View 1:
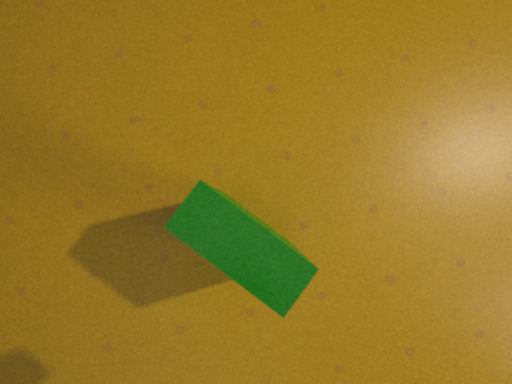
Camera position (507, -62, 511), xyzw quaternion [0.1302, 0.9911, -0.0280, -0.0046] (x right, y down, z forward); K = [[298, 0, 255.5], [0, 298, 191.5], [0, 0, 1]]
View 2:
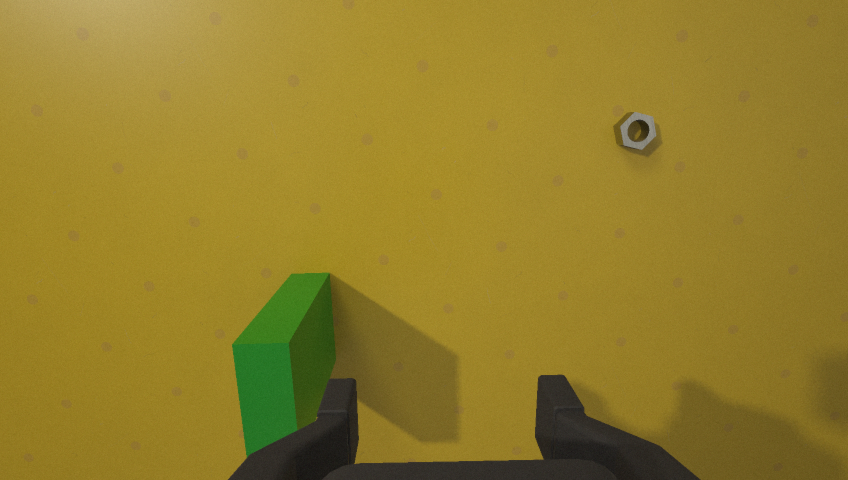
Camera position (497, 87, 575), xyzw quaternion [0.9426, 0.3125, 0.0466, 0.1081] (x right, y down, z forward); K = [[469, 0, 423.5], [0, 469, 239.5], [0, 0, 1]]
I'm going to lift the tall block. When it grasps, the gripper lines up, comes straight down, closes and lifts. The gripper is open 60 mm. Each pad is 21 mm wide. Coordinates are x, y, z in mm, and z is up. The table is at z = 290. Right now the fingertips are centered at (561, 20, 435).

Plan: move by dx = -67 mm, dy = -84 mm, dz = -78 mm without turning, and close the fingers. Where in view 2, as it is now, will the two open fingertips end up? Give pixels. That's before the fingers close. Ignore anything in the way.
(172, 368) and (291, 366)

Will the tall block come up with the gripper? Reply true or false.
false
